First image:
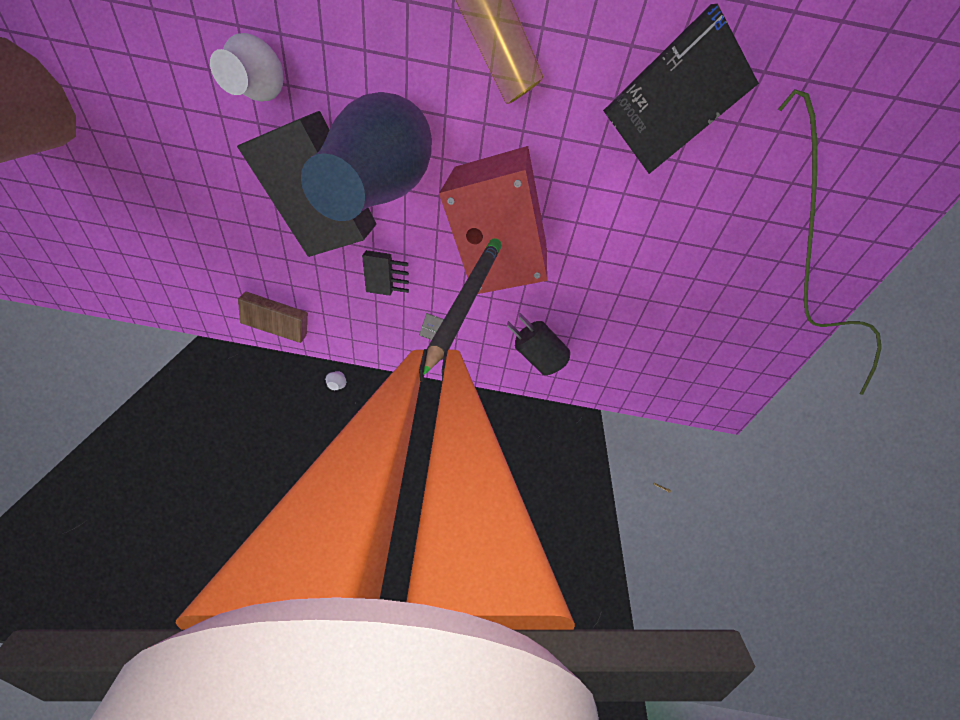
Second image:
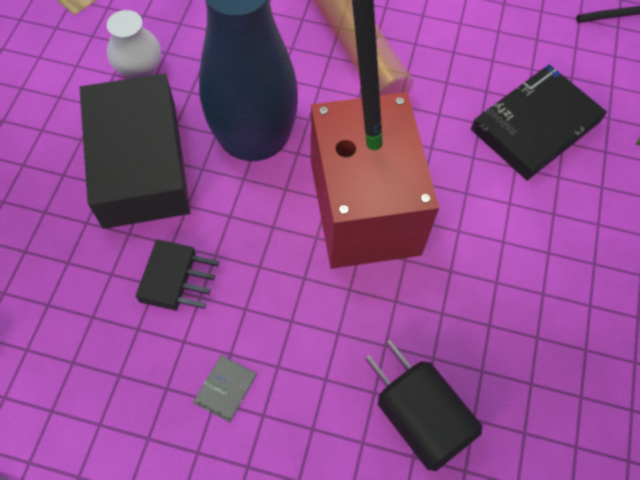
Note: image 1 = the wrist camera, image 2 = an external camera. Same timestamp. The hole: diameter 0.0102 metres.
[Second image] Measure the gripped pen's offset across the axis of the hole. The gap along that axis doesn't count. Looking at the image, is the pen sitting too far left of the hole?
No
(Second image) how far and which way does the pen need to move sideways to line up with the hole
13.4 mm left
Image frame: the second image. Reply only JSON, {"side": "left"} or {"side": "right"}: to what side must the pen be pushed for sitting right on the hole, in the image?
{"side": "left"}
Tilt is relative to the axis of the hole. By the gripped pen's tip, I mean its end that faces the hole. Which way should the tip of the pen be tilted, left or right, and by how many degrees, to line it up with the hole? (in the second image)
Left, 8 degrees
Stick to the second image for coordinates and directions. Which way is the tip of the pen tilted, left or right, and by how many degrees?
Right, 8 degrees
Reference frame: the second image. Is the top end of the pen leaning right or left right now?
Left
